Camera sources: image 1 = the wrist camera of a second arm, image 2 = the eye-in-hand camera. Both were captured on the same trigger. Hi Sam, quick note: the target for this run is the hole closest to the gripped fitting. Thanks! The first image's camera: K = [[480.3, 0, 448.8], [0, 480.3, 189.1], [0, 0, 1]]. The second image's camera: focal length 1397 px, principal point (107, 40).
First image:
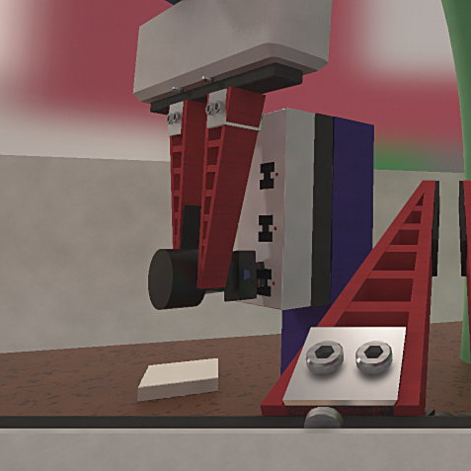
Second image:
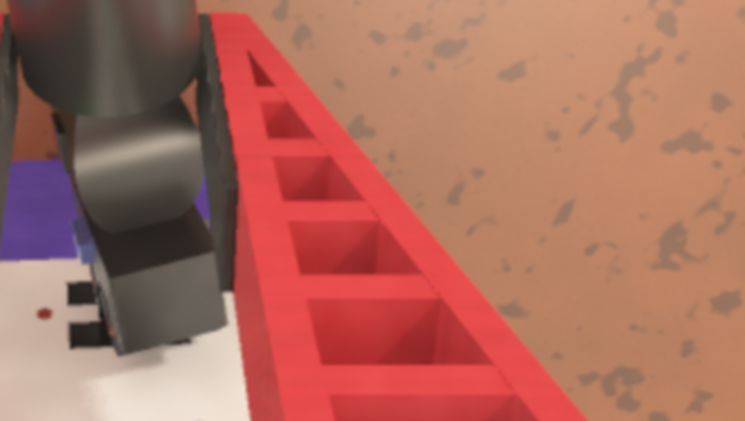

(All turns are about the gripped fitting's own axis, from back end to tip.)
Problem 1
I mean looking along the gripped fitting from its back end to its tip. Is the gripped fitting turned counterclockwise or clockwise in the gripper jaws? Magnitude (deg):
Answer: Counterclockwise, 12 degrees
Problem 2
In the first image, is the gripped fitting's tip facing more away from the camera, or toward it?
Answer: Away
